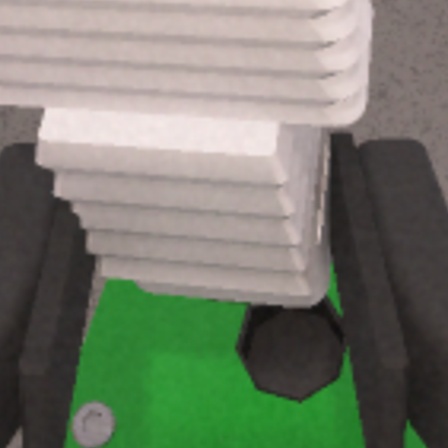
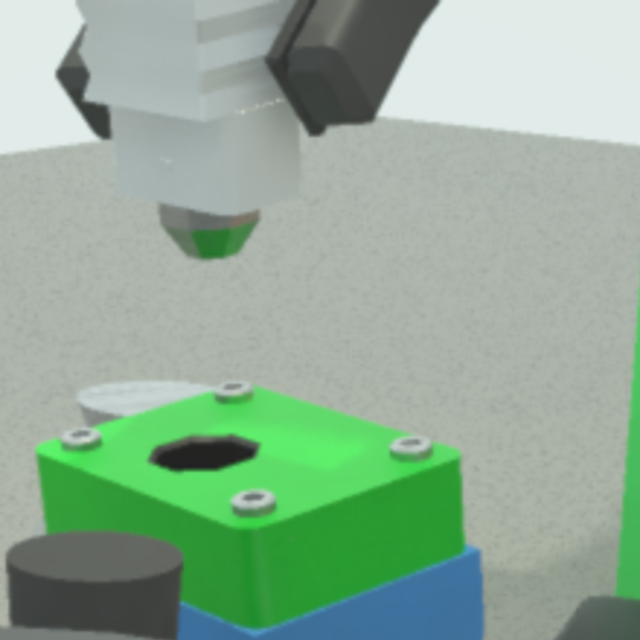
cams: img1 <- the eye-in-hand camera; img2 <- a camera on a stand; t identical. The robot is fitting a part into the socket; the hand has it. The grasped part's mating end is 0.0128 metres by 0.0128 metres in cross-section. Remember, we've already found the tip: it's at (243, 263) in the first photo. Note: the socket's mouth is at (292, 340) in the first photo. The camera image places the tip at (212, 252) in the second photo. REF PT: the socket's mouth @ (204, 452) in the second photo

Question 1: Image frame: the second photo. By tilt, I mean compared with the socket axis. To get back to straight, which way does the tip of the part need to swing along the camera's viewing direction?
Toward the camera

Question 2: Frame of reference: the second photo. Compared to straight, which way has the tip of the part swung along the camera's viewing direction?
Away from the camera

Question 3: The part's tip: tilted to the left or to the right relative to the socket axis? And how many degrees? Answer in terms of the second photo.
1° left

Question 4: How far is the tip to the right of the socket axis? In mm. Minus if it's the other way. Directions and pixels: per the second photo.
3.5

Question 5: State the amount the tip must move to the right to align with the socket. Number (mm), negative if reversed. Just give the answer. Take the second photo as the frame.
-3.5

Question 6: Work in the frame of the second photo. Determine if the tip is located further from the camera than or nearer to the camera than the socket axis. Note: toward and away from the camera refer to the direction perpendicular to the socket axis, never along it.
nearer

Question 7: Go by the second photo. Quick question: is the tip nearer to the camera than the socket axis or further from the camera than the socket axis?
nearer
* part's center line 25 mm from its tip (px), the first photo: (212, 164)
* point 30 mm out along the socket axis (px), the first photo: (278, 252)
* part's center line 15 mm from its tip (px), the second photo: (205, 136)
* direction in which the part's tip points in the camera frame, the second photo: [0.04, 0.90, 0.44]
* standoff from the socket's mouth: 27.7 mm
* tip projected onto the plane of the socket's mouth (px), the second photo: (230, 456)
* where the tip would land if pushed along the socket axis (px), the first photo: (261, 342)
